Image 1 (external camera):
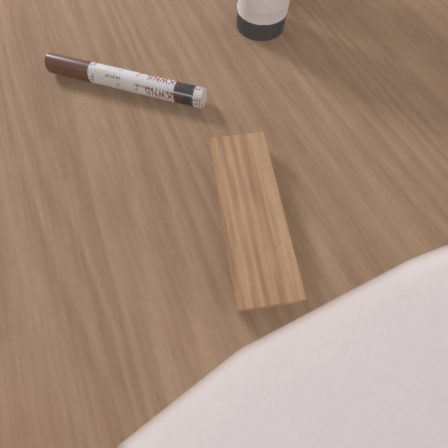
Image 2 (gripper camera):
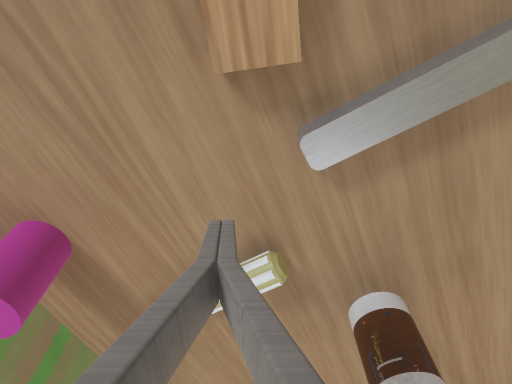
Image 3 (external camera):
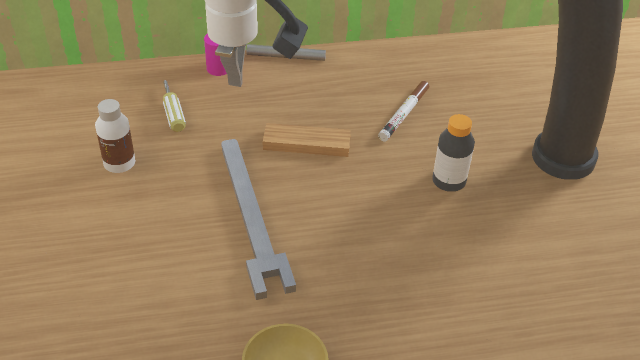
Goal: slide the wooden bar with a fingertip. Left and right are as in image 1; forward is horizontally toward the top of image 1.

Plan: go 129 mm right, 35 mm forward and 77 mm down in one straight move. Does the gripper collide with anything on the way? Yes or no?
Yes
